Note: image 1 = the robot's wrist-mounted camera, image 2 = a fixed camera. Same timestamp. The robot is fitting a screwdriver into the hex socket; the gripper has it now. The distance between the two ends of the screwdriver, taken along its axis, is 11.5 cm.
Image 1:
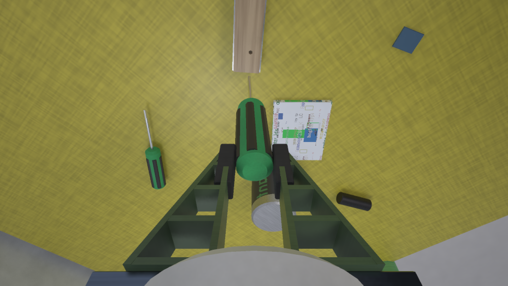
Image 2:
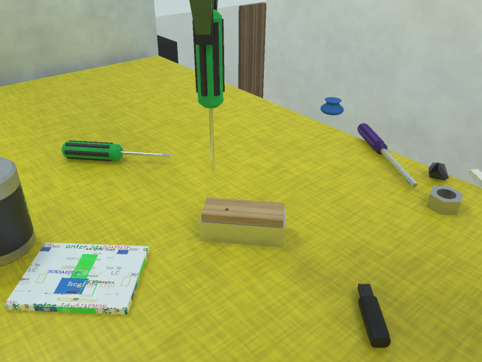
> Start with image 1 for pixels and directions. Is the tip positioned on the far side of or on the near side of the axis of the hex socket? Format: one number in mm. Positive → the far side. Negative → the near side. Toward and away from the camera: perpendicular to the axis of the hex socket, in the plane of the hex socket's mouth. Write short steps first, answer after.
Image 1: tip at [249, 77], hex socket at [250, 52]
Image 2: tip at [213, 171], hex socket at [226, 209]
Let g be the gap along the axis, d the offset away from image 1's camera, and s the offset to the right in image 1
s ≈ -0.3 mm
In image 1 it looks 19.1 mm out along the axis: 0.28 g + 0.96 d = 19.1
In image 2 it looks 28.6 mm out along the axis: 0.82 g + 0.07 d - 0.56 s = 28.6
Solving: g = 33.8 mm, d = 10.0 mm
Answer: +10.0

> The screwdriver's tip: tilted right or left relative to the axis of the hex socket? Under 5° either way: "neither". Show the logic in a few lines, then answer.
Tip at [249, 77]
50 mm back along its center line: [250, 105]
If it were straight, that would be at [248, 105]
The difference has a component of 2.8 px right
At about 1.52 px/mm, that's 2.8 / 1.52 = 1.8 mm
Its tail end leans asin(1.8 / 50) = 2° that way, so its tip points left
Answer: neither

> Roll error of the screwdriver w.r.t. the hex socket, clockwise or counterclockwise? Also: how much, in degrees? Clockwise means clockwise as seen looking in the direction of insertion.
Unclear from this view: probably between 20° clockwise and 49° counterclockwise. I'd look again from closer, or from another side.

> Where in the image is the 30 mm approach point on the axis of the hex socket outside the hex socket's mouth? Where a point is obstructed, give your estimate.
[250, 63]

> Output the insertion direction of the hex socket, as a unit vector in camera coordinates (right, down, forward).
[0.00, -0.57, 0.82]

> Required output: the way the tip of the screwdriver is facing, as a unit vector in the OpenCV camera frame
[-0.04, -0.58, 0.82]

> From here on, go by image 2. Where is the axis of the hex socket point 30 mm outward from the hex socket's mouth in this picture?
[226, 176]

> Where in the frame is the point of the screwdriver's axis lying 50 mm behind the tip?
[211, 109]

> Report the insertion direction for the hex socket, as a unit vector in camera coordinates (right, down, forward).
[-0.01, 0.86, 0.51]

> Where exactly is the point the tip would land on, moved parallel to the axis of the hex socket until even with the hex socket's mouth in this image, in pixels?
[214, 208]

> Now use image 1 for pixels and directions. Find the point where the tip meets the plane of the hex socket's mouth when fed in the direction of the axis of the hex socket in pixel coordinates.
[249, 63]

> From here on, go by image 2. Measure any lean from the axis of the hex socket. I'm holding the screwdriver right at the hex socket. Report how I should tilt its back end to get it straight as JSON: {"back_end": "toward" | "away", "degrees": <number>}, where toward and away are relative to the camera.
{"back_end": "away", "degrees": 2}

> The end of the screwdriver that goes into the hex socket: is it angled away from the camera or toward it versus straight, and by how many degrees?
Away from the camera, 2°

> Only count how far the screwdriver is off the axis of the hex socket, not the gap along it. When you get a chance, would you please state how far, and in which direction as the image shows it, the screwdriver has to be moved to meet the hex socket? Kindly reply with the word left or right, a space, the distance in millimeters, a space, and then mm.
right 10.1 mm

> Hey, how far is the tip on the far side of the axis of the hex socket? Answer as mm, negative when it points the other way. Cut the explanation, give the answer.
+1.7
